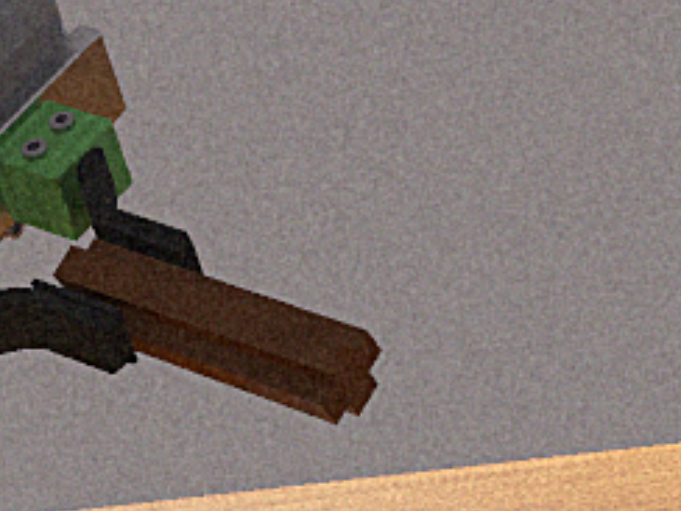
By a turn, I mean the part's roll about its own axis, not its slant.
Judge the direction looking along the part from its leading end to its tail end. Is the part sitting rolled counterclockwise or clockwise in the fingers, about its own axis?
counterclockwise
